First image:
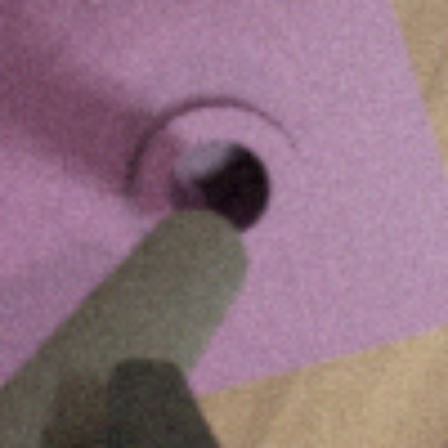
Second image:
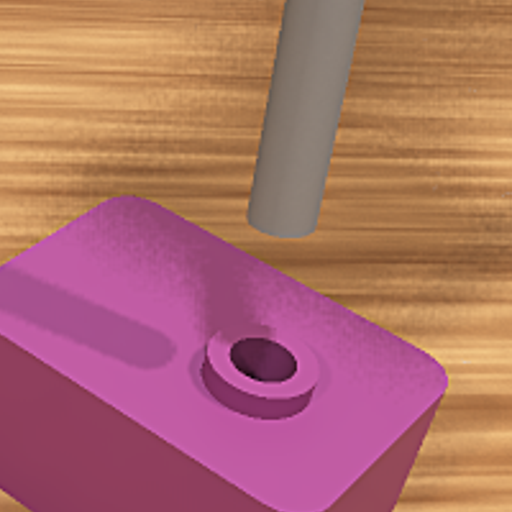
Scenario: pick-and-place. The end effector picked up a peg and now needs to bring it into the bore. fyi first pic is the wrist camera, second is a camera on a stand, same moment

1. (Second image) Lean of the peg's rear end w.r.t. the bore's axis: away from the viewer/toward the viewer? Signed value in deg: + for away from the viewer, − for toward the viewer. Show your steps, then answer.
If it were straight, the peg would be seen about 57° from end-on
It's seen about 62° from end-on
Its rear end leans 62 - 57 = 5° away from the viewer, so its leading end points toward the viewer
Answer: 5

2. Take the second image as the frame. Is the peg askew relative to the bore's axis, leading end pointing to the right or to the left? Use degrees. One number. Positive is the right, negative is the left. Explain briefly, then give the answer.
Leading end at (281, 220)
30 mm back along its center line: (320, 21)
If it were straight, that would be at (337, 33)
The difference has a component of 19.9 px to the left
At about 7.8 px/mm, that's 19.9 / 7.8 = 2.6 mm
Its rear end leans asin(2.6 / 30) = 5° that way, so its leading end points to the right
Answer: 5

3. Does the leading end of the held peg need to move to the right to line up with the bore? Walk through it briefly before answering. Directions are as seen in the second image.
Leading end at (281, 220), bore at (263, 359)
Gap along the axis ≈ 25.9 mm
Pushed straight in, it lands at (240, 355)
Its miss has a component of 22.7 px to the left
Scale that way ≈ 6.57 px/mm
Offset = 22.7 / 6.57 = 3.5 mm
Answer: Yes
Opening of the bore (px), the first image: (219, 188)
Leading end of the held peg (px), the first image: (194, 262)
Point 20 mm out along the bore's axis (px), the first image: (219, 223)
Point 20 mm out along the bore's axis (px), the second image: (295, 257)
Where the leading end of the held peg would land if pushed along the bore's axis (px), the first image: (197, 213)

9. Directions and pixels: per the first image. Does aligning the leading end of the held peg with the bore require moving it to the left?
No

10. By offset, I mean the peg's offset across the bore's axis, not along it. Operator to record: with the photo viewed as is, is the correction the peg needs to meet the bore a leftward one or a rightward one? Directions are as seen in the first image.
Rightward

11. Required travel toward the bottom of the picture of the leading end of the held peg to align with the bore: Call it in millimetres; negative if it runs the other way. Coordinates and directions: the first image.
-2.7

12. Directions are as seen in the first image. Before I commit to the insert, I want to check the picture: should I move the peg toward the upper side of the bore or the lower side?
Move it toward the upper side in the picture.
